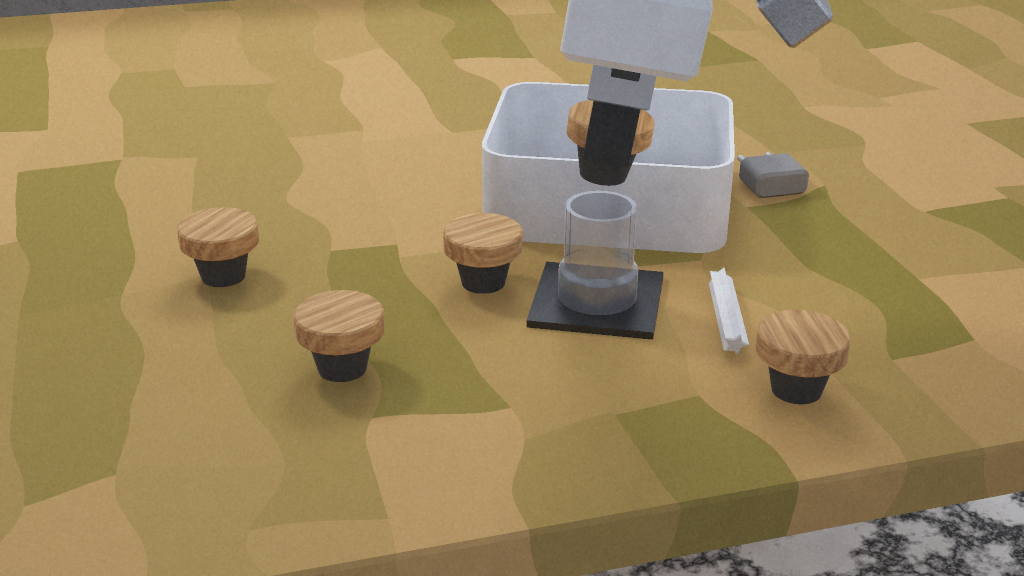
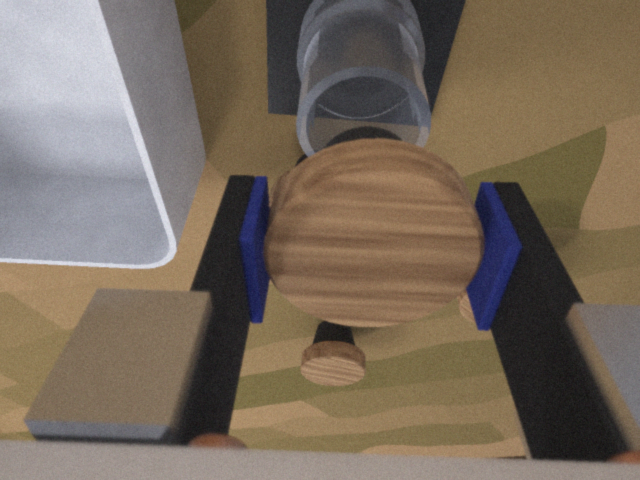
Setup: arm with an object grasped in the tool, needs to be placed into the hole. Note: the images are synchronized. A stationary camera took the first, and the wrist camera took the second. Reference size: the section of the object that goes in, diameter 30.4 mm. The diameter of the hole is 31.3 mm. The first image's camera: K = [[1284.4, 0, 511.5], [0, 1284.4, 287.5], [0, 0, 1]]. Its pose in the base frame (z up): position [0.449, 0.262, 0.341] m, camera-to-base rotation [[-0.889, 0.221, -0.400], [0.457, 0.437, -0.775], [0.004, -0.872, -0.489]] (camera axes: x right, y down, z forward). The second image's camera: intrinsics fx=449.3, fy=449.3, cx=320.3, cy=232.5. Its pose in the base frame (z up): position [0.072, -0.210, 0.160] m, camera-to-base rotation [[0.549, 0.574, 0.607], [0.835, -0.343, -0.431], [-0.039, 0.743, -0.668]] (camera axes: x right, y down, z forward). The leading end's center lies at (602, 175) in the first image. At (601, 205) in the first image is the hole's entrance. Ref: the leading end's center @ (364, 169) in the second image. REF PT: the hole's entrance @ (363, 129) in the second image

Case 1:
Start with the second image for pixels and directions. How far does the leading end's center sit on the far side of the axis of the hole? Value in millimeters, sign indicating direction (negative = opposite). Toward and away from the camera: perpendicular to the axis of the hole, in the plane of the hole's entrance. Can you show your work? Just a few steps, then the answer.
The second image: leading end at (364, 169), hole at (363, 129)
The first image: leading end at (602, 175), hole at (601, 205)
Let g be the gap along the axis, d the offset away from the second image's camera, and s the offset to the right in the second image
s ≈ 0.1 mm
In the second image it looks 9.6 mm out along the axis: 0.58 g + 0.82 d = 9.6
In the first image it looks 15.3 mm out along the axis: 0.9 g - 0.03 d - 0.43 s = 15.3
Solving: g = 17.0 mm, d = -0.3 mm
So: -0.3

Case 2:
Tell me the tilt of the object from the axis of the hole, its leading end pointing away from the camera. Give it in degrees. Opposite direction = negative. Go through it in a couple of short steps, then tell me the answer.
If it were straight, the object would be seen about 40° from end-on
It's seen about 34° from end-on
Its back end leans 40 - 34 = 6° closer to the camera, so its leading end points farther from the camera
So: 6

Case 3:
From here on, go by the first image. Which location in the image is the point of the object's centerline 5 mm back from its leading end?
(604, 166)

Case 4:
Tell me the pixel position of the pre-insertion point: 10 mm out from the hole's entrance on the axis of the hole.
(601, 187)

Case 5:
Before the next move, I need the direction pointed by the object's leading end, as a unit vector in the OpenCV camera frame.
[-0.10, 0.86, 0.51]

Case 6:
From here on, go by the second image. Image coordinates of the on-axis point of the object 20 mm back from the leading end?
(368, 221)

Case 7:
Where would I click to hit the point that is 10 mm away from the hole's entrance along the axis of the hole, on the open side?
(363, 152)

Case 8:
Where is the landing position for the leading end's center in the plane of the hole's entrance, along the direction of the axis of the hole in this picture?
(363, 128)

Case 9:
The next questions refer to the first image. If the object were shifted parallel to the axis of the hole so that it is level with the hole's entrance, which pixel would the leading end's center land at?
(601, 205)

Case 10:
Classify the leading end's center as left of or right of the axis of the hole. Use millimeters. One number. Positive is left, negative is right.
-0.2

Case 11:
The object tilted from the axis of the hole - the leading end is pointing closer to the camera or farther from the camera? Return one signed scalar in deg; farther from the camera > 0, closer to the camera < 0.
1
